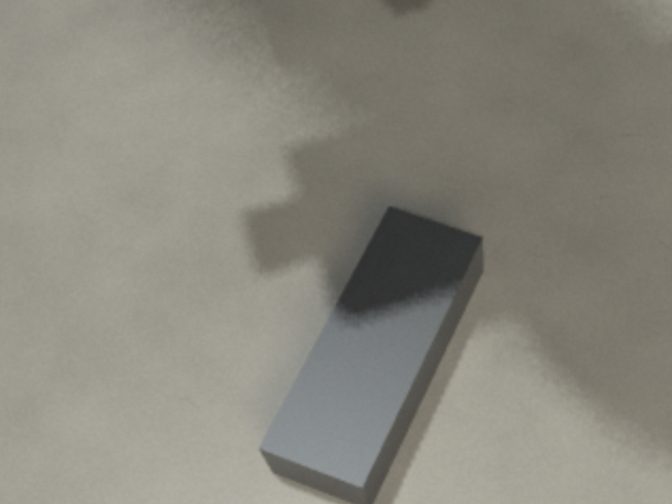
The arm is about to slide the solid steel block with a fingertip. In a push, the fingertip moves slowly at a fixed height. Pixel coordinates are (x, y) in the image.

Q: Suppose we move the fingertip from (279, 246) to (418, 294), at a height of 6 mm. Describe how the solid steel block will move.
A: It slides, and turns clockwise by about 35° (seen from above).
